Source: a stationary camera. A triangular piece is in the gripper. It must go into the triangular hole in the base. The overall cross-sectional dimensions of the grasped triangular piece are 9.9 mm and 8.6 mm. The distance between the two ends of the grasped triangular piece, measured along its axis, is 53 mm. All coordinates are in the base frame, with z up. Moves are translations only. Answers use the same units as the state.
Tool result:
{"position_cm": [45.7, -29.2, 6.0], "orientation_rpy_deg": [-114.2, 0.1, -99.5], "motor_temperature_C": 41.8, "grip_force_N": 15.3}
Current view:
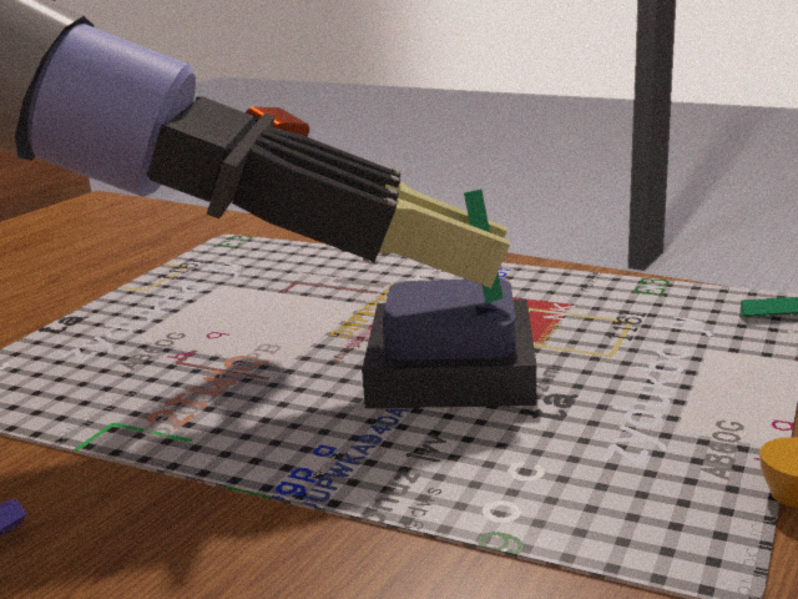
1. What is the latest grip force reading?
15.3 N
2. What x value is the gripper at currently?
45.7 cm
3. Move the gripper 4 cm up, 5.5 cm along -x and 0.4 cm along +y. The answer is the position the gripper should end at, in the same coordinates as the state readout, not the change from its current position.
[40.2, -28.8, 10.0]
